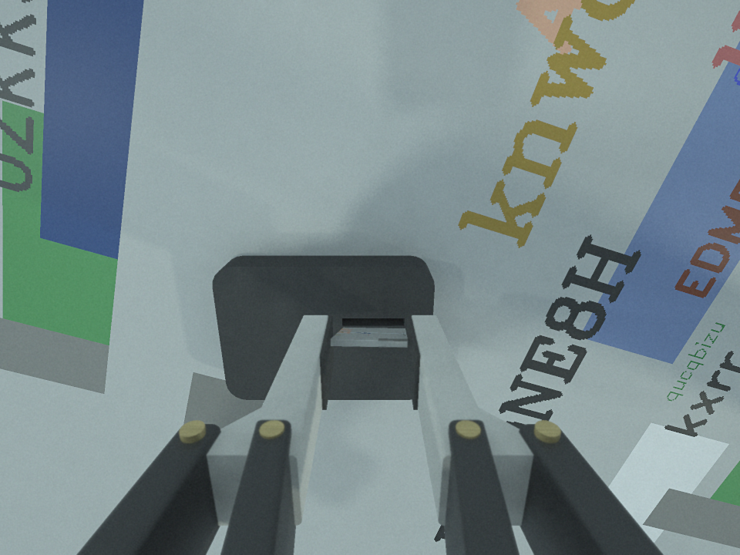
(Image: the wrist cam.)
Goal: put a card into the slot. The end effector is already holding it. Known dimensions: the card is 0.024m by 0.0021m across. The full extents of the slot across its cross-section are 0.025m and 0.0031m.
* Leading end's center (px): (374,330)
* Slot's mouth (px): (373,322)
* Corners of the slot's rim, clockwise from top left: (342,318), (404,318), (404,325), (342,325)
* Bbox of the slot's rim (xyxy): [342, 318, 404, 325]
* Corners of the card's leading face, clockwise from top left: (343,327), (405,328), (405,333), (343,332)
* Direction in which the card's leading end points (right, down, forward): [0.06, 0.01, 1.00]
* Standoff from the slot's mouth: 7.3 mm
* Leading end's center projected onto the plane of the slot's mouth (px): (373,322)
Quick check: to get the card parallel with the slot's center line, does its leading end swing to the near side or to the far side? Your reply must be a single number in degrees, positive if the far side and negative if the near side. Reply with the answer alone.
-20.2
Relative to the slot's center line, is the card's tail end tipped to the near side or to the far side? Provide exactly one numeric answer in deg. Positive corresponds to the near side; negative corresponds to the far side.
20.2
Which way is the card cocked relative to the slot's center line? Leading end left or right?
Right
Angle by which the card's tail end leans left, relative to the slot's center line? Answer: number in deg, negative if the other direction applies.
3.1
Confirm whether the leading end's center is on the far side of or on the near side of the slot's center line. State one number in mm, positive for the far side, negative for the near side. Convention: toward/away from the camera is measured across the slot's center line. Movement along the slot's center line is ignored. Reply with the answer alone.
0.0
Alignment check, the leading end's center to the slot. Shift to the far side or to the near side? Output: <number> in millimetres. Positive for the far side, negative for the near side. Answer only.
0.0
